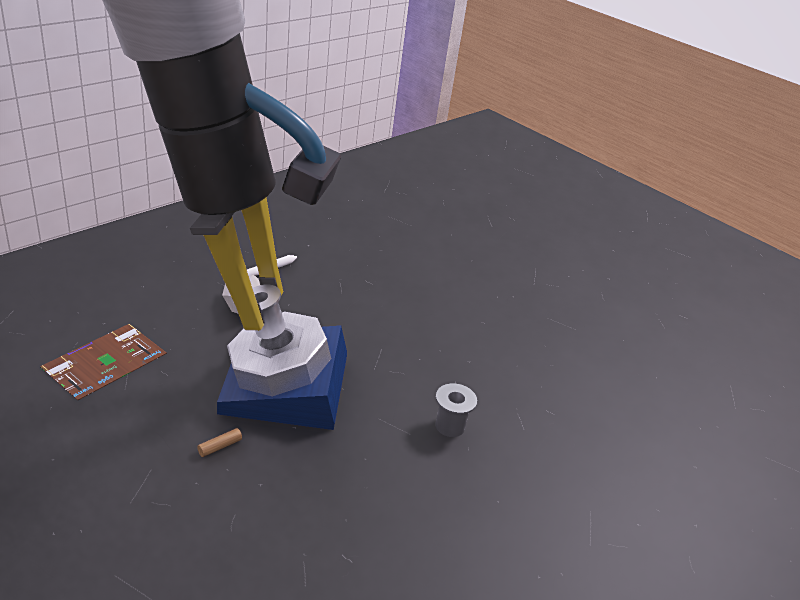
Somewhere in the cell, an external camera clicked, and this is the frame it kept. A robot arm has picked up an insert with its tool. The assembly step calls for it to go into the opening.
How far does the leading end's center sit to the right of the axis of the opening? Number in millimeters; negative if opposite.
-2.0
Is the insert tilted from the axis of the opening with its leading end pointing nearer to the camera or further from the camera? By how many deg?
1 deg further
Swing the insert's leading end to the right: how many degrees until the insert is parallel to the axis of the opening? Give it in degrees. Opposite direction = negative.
-3
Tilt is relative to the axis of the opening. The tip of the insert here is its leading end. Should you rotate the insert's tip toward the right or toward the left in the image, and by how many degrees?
Toward the left, 3°
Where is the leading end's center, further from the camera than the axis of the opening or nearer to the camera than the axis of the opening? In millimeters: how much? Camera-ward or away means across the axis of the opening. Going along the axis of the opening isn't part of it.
1.1 mm further
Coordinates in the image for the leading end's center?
(270, 328)
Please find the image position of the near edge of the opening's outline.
(278, 347)
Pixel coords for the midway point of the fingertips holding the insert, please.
(264, 310)
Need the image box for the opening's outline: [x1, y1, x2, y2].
[260, 328, 292, 348]
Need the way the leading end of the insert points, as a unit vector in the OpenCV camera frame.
[0.18, 0.78, 0.60]
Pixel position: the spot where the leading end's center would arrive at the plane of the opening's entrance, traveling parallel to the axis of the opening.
(273, 338)
